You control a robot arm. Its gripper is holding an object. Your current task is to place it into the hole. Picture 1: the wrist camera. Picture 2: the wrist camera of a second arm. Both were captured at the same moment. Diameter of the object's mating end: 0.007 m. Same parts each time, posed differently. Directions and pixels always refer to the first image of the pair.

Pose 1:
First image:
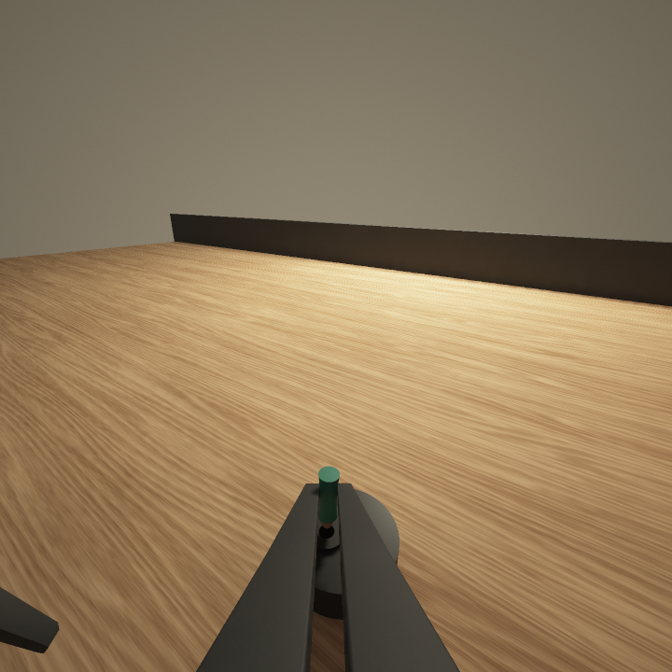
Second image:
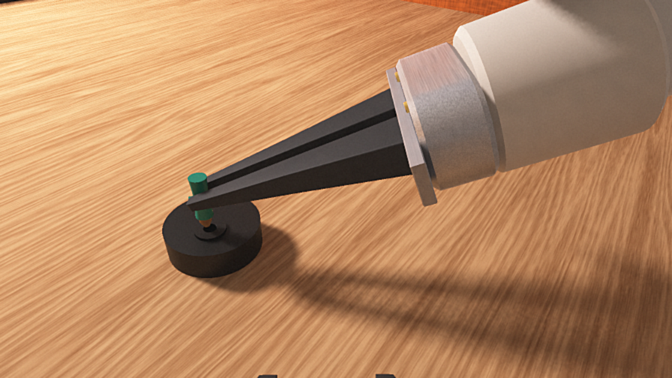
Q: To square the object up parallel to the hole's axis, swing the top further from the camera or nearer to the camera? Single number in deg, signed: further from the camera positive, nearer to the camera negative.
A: -1
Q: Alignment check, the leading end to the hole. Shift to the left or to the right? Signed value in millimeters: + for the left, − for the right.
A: 0.1

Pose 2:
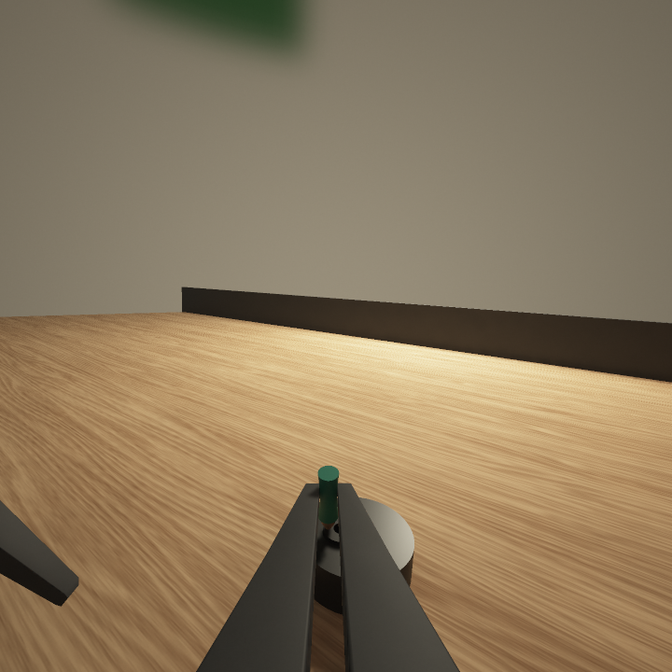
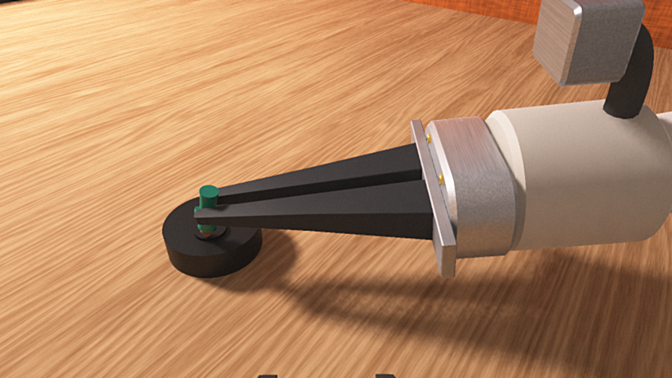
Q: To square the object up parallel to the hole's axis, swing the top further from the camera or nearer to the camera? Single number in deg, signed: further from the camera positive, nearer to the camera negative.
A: 12
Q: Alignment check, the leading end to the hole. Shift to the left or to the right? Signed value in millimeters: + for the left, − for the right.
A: -6.5

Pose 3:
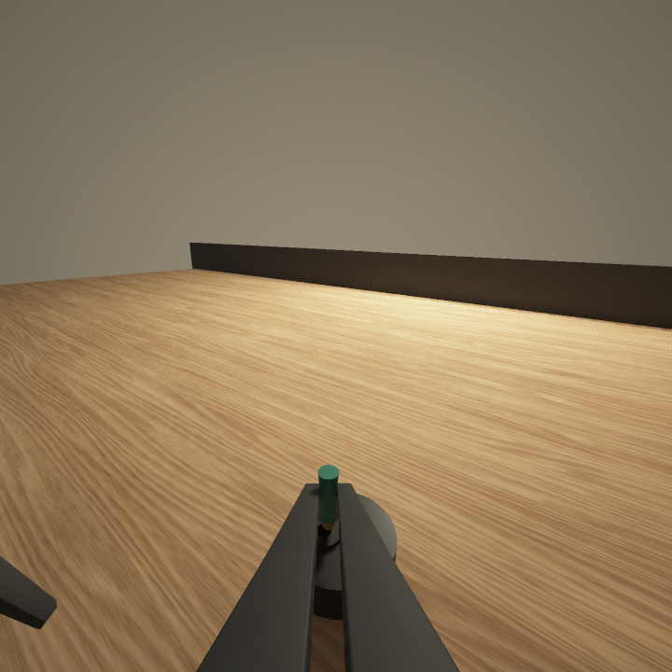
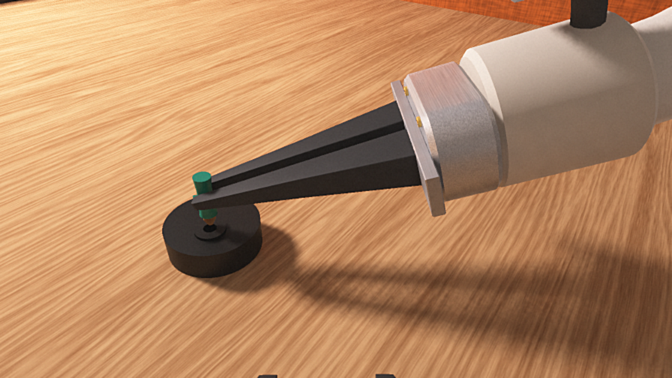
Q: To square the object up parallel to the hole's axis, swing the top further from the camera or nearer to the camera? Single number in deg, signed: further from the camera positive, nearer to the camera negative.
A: 0
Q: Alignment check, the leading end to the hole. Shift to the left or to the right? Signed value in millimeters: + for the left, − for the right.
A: 2.2

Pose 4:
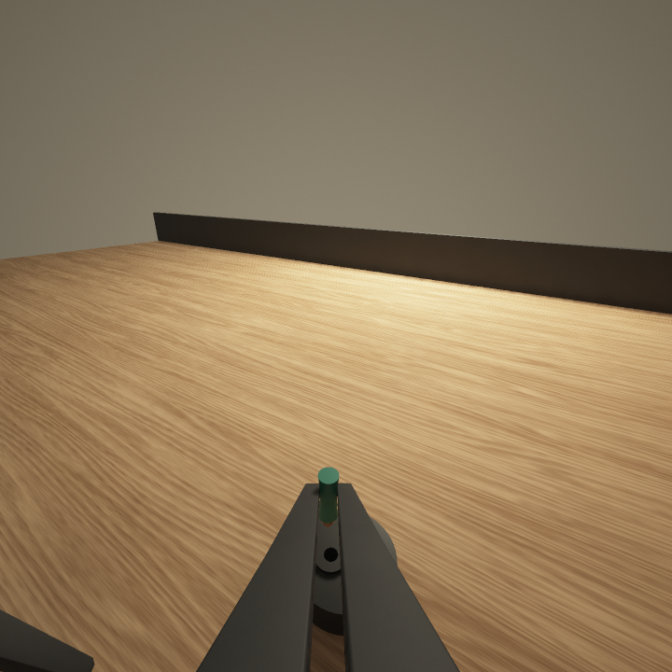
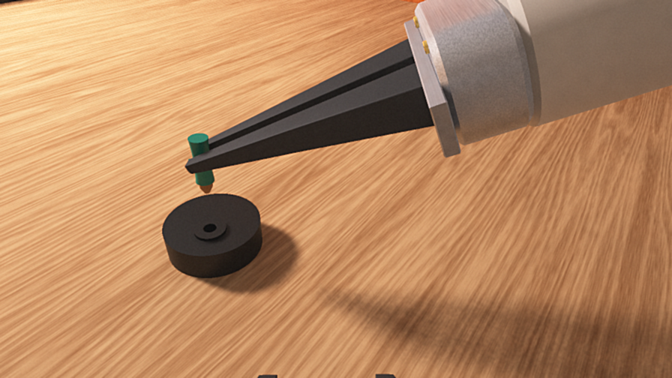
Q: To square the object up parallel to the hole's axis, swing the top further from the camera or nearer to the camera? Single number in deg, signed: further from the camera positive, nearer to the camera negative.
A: 1
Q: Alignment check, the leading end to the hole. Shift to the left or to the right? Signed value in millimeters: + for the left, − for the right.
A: -1.7
